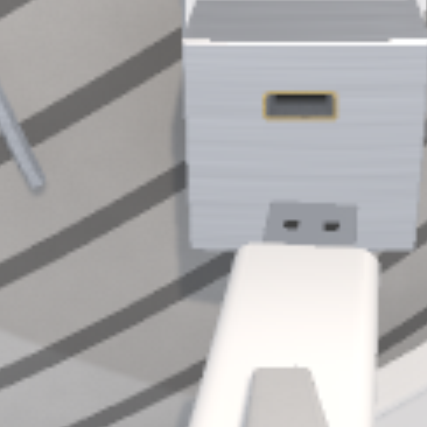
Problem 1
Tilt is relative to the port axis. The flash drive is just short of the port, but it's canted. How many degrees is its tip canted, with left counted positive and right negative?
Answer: -4.6°
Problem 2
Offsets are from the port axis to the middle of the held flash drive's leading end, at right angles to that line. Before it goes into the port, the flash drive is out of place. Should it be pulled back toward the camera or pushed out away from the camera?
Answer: Pushed out
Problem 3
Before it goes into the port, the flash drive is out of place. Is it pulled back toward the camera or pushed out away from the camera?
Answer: Pulled back
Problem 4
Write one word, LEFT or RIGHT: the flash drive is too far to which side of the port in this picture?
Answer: RIGHT
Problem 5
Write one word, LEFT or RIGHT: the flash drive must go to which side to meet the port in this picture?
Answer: LEFT
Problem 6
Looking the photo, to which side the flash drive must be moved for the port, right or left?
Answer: Left
